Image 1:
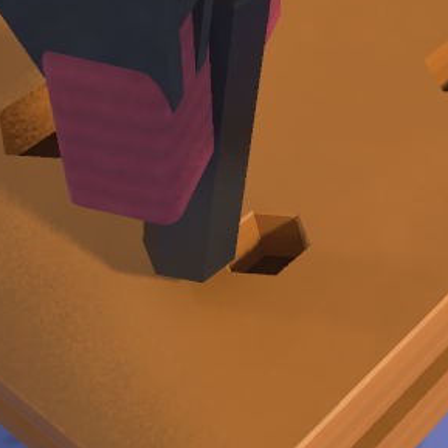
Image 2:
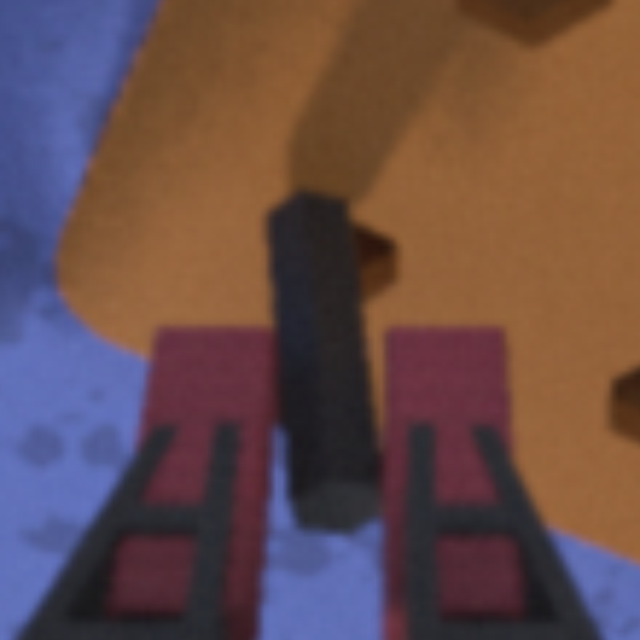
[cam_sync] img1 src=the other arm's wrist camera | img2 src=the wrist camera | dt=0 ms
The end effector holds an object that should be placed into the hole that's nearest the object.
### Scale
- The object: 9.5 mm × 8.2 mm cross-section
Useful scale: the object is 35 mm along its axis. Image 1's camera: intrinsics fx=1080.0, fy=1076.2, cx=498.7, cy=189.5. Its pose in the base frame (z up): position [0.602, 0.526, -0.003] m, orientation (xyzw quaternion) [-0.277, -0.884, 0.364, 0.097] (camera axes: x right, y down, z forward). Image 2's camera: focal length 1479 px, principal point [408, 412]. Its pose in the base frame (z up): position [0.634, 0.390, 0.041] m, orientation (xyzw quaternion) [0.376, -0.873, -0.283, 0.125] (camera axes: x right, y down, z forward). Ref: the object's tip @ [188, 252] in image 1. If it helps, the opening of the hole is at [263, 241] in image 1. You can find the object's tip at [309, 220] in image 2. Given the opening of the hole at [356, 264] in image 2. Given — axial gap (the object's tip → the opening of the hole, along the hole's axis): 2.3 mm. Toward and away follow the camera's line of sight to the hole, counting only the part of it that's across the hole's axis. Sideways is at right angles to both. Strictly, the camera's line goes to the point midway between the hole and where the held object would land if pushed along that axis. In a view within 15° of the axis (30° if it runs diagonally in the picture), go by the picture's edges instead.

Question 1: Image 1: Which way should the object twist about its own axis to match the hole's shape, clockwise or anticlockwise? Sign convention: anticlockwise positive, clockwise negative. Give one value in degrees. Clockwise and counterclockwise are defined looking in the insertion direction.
-6
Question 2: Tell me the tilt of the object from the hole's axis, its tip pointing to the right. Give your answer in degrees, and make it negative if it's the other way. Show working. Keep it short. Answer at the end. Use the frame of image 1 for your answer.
Tip at [188, 252]
30 mm back along its center line: [212, 17]
If it were straight, that would be at [105, 21]
The difference has a component of 103.0 px to the right
At about 12.03 px/mm, that's 103.0 / 12.03 = 8.6 mm
Its rear end leans asin(8.6 / 30) = 17° that way, so its tip points to the left
So: -17
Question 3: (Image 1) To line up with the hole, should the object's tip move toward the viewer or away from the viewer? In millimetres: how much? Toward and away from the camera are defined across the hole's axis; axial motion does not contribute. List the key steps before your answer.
Image 1: tip at [188, 252], hole at [263, 241]
Image 2: tip at [309, 220], hole at [356, 264]
Let g be the gap along the axis, d the offset away from image 1's camera, and s the offset to the right in image 1
s ≈ -7.7 mm
In image 1 it looks 1.0 mm out along the axis: 0.69 g + 0.72 d + 0.03 s = 1.0
In image 2 it looks -4.0 mm out along the axis: 0.51 g - 0.5 d + 0.71 s = -4.0
Solving: g = 2.3 mm, d = -0.5 mm
So: away, 0.5 mm
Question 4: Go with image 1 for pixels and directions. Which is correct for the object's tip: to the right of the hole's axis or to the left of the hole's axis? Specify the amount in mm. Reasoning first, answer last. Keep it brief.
Tip at [188, 252], hole at [263, 241]
Gap along the axis ≈ 2.3 mm
Pushed straight in, it lands at [193, 267]
Its miss has a component of 74.2 px to the left
Scale that way ≈ 9.62 px/mm
Offset = 74.2 / 9.62 = 7.7 mm
So: left, 7.7 mm
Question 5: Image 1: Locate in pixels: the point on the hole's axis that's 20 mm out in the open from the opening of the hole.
[224, 102]
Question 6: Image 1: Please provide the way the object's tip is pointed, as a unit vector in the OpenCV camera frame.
[-0.25, 0.72, 0.65]
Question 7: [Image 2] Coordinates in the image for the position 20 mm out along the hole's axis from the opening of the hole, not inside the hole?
[351, 375]
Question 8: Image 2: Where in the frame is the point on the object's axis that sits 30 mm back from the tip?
[334, 465]
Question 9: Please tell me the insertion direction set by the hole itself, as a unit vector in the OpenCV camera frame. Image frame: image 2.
[-0.01, -0.59, 0.81]
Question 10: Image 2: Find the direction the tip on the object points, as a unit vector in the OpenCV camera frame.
[-0.11, -0.78, 0.62]
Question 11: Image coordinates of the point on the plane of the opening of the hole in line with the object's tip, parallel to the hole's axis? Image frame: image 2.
[310, 209]
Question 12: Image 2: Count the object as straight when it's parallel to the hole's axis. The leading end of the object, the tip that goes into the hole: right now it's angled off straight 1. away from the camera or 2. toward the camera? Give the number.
2
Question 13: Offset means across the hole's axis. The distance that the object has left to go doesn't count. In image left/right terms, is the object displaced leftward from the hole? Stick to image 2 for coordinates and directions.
Yes
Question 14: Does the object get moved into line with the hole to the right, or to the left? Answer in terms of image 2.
right
